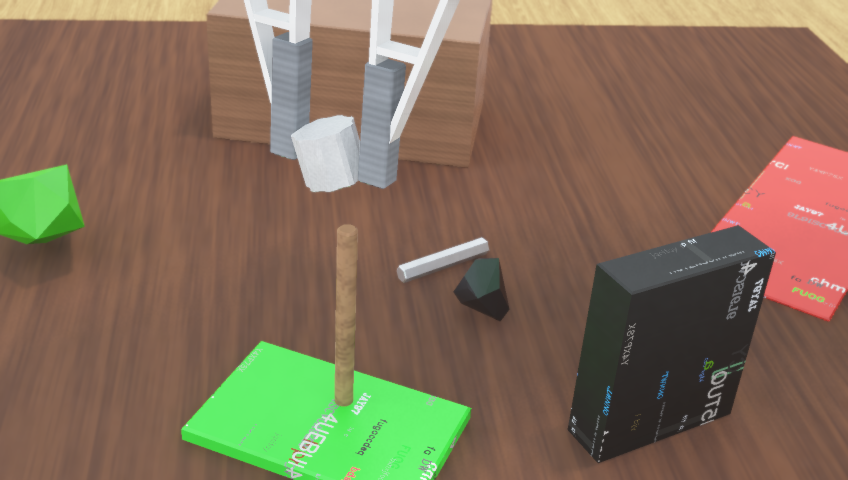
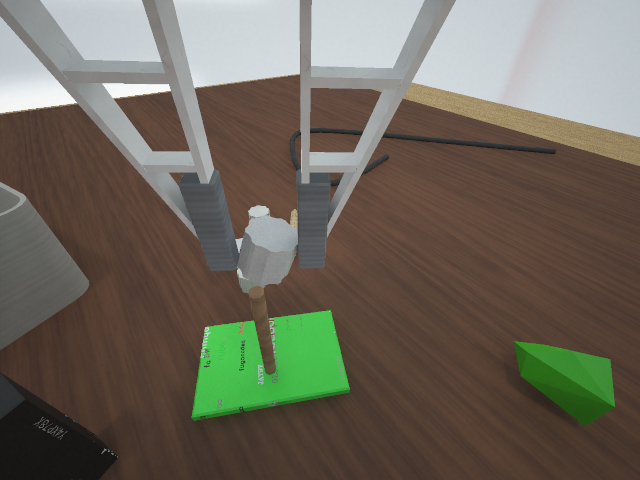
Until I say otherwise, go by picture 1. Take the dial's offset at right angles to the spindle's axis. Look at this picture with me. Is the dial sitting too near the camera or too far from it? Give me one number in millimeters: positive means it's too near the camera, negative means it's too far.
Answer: -3.0 mm

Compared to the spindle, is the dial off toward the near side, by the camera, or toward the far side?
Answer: Toward the far side, 3.0 mm.

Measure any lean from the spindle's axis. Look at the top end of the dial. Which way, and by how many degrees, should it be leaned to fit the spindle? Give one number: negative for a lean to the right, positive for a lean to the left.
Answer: -16°

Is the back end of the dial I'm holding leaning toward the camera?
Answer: No.

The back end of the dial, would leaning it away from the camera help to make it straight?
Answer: No

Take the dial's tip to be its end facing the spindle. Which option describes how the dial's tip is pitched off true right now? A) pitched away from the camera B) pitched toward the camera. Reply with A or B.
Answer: B

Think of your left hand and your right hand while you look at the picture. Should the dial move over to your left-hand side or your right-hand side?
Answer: It should move over to the right-hand side.

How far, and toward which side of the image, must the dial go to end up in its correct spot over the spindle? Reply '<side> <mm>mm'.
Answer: right 3.0mm

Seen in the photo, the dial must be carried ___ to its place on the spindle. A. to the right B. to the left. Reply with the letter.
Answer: A
